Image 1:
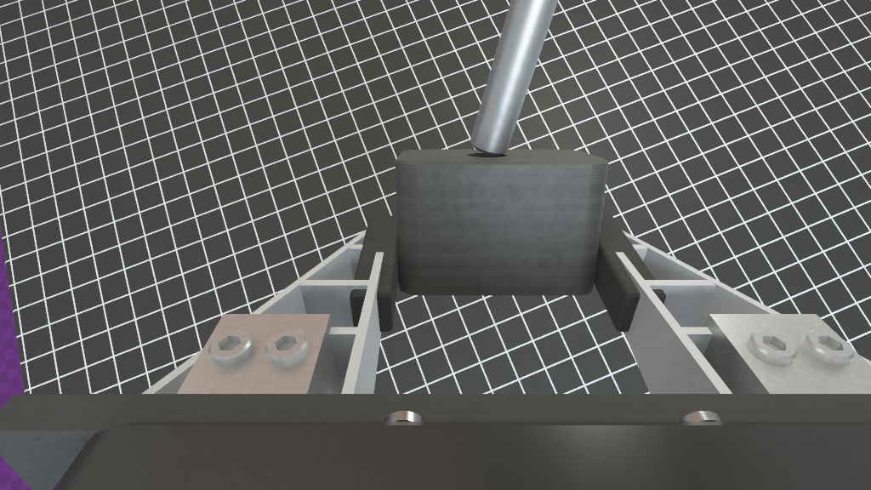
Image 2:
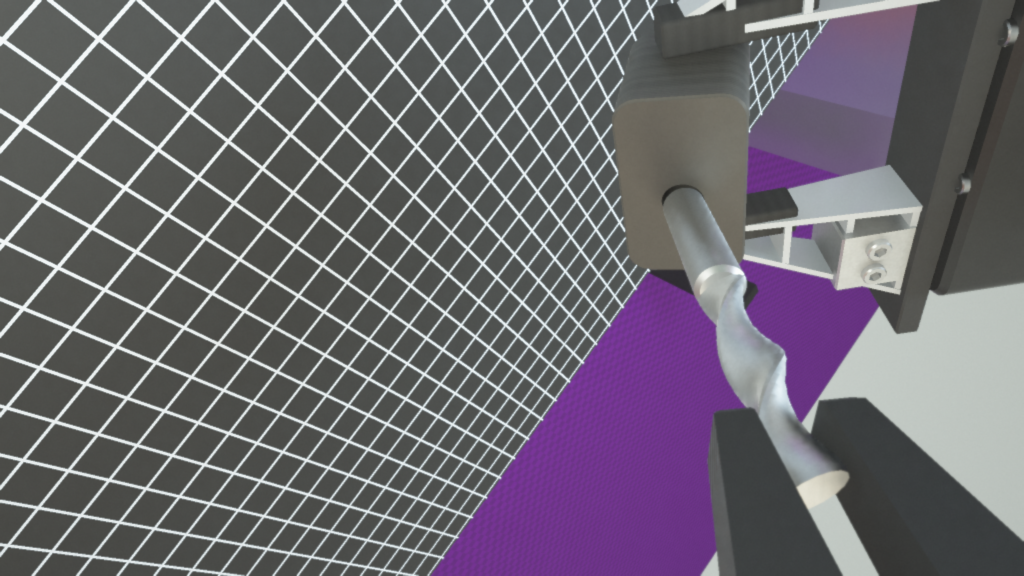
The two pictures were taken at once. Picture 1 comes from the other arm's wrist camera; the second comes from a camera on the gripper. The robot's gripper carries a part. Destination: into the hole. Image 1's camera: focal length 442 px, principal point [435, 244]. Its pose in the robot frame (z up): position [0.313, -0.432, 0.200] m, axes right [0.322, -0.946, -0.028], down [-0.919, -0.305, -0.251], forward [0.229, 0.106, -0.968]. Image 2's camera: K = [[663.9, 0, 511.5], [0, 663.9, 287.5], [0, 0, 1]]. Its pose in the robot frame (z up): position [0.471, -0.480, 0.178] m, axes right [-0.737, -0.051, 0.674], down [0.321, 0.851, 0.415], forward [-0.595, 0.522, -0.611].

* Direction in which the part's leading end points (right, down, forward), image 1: [-0.23, 0.82, 0.52]
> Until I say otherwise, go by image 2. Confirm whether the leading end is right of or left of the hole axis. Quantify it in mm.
Right, 0.1 mm
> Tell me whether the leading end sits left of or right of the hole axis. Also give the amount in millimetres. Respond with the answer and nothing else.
Right, 0.1 mm
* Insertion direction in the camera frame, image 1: [0.00, 0.95, 0.31]
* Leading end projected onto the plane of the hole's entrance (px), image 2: [683, 201]
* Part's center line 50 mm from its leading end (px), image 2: [746, 344]
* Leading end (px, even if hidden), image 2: [683, 205]
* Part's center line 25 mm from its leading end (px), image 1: [526, 26]
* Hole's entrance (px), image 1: [487, 155]
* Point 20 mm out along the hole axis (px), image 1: [490, 57]
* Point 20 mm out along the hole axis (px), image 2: [675, 267]
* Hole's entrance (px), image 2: [682, 201]
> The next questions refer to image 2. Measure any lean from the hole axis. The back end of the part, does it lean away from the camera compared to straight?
No
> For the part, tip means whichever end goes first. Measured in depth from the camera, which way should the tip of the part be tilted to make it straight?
Toward the camera
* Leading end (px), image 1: [487, 149]
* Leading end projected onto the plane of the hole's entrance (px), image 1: [487, 155]
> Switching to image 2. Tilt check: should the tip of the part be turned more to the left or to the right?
right
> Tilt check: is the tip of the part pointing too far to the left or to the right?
left
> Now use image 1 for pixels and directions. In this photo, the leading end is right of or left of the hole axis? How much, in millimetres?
0.0 mm
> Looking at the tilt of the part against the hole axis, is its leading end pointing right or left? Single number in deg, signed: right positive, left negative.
-15
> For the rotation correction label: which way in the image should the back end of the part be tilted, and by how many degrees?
Left, 15°
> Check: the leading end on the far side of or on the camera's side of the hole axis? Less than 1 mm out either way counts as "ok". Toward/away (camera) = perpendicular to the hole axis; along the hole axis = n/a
ok
